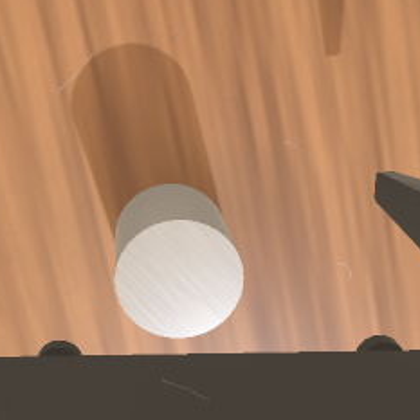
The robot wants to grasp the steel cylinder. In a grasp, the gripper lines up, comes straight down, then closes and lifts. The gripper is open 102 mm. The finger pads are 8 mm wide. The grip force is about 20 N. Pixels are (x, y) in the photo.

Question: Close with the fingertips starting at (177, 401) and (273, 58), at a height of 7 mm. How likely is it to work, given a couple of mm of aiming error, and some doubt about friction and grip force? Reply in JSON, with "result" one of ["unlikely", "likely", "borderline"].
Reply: {"result": "borderline"}
